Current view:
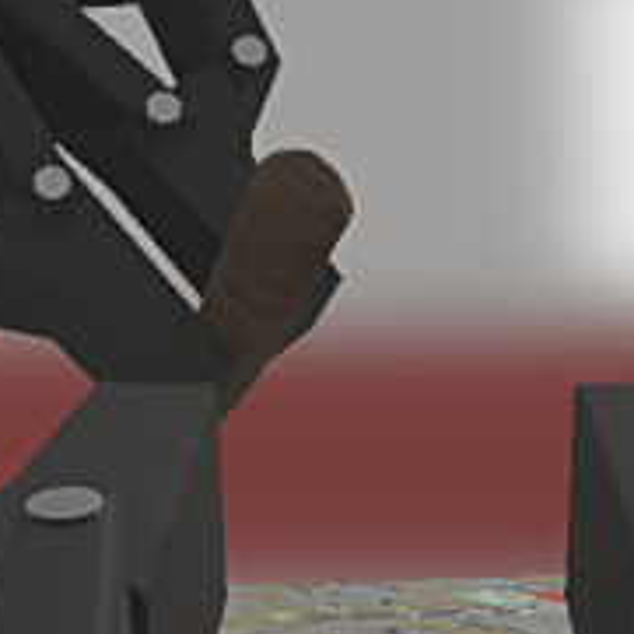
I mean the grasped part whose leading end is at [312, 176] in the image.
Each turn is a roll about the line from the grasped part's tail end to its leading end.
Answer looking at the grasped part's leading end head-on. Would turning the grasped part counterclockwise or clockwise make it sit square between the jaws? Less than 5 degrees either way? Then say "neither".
Clockwise
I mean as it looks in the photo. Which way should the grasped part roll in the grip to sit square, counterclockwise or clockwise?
Clockwise
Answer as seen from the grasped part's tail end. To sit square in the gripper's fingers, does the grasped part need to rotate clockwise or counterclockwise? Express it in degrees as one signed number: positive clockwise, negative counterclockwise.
-9
